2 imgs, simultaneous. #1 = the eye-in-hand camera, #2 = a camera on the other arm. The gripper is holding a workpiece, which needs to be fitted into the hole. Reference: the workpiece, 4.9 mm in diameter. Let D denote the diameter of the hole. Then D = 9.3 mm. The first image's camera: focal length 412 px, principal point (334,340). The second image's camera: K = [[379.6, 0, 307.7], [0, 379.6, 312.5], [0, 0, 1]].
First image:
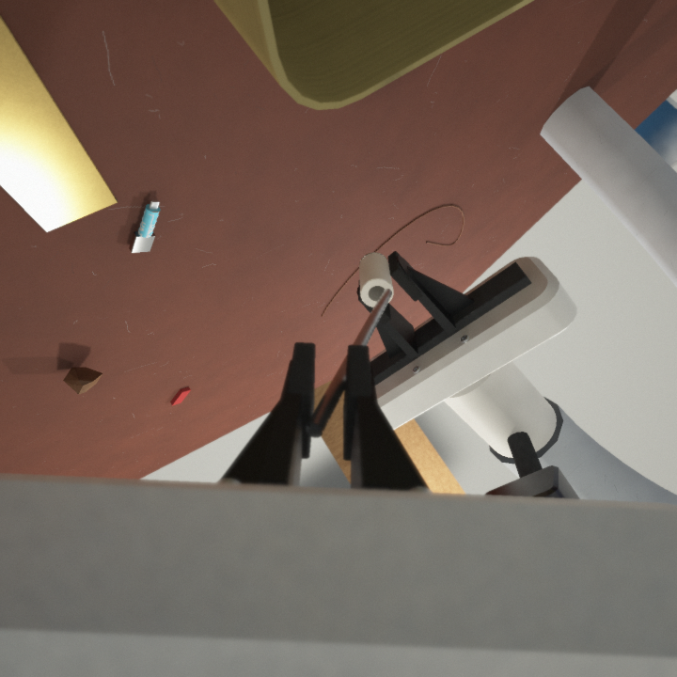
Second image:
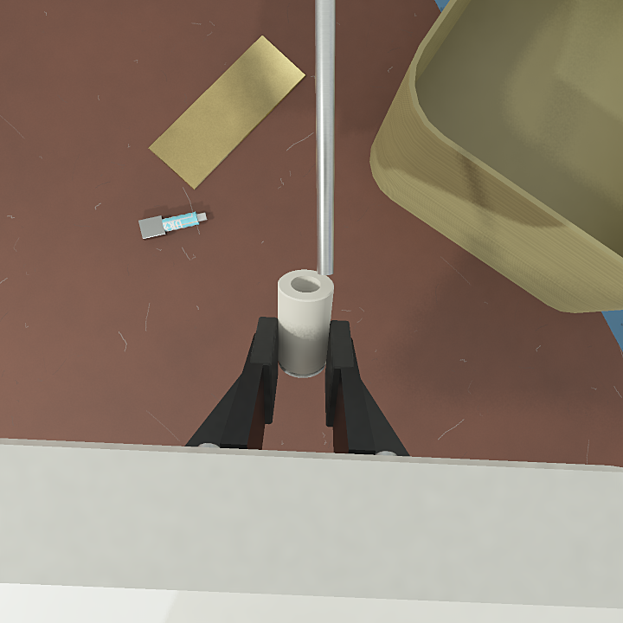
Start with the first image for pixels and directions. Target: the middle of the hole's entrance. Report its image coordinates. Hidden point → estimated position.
(377,293)
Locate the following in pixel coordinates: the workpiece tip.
(387,293)
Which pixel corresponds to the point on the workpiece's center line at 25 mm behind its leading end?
(378,310)
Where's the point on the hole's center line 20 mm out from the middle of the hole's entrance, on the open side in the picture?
(379,314)
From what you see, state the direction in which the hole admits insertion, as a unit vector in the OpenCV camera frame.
[0.02, -0.59, 0.81]
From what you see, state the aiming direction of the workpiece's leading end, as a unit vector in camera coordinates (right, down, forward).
[0.28, -0.41, 0.87]
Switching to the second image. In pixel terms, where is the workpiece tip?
(325,273)
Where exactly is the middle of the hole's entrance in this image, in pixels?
(305,283)
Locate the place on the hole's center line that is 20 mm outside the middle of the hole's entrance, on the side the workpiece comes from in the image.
(308,223)
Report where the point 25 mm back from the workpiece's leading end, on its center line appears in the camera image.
(325,184)
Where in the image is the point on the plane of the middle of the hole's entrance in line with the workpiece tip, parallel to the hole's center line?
(324,286)
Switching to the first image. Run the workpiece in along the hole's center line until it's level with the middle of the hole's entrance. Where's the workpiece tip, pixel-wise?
(386,288)
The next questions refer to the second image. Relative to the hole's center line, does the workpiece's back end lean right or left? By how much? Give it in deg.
4° left
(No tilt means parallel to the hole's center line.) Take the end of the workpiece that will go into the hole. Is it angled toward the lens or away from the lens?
Toward the lens
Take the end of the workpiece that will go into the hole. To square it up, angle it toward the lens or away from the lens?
Away from the lens
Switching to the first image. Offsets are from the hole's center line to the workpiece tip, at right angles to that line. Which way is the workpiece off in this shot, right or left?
It's off to the right.
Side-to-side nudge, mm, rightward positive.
-5.4 mm
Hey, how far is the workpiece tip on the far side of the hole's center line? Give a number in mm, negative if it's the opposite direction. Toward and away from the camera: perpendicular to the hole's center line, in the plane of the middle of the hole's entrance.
-2.1
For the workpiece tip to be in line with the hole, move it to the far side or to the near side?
far side
